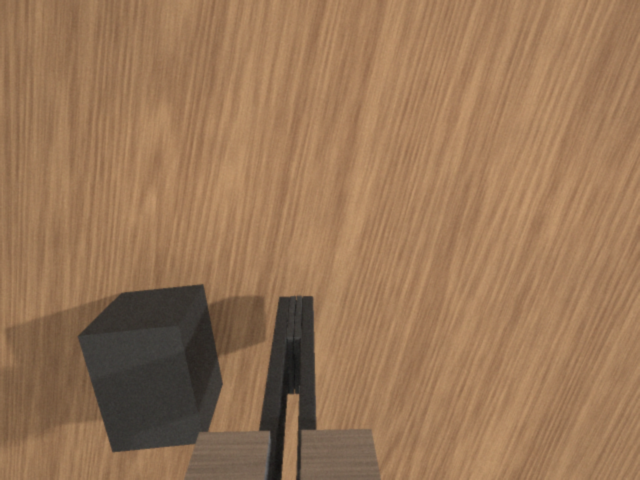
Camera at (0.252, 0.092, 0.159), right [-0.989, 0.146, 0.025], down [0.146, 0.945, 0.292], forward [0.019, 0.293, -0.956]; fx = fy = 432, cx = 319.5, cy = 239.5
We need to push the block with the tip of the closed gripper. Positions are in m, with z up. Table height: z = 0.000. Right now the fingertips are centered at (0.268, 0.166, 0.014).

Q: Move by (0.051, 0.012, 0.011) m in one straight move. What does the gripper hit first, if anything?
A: The block

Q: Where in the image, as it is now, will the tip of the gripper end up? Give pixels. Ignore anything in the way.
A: (161, 383)

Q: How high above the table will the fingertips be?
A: 0.025 m

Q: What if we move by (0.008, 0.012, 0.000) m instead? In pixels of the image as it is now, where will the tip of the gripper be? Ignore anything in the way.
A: (281, 351)

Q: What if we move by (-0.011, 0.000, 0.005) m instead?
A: (327, 322)

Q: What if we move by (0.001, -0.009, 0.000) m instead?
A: (289, 297)

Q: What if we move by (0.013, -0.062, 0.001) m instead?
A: (228, 160)

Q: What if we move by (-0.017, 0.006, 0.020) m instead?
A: (347, 359)
